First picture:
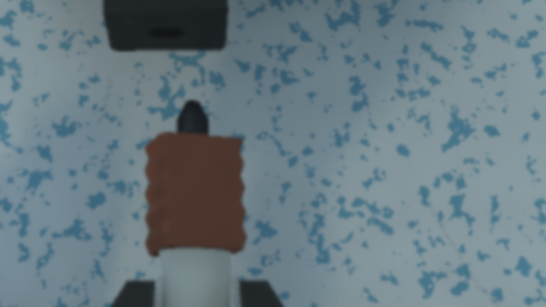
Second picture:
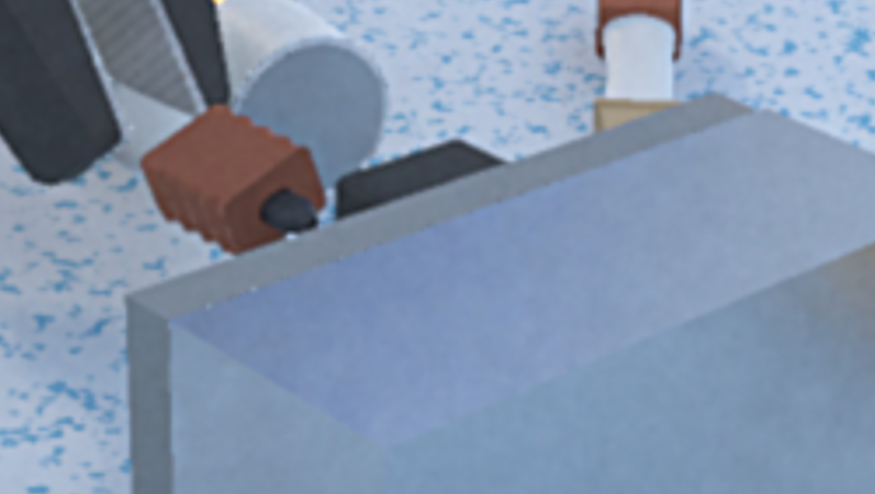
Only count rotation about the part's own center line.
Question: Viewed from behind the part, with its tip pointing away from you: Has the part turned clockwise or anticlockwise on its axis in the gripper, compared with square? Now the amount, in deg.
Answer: 20° clockwise

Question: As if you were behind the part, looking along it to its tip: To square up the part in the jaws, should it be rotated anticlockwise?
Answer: yes

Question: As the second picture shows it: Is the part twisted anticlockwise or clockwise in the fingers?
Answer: anticlockwise

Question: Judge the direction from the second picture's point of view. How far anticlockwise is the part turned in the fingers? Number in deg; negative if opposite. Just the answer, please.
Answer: 20
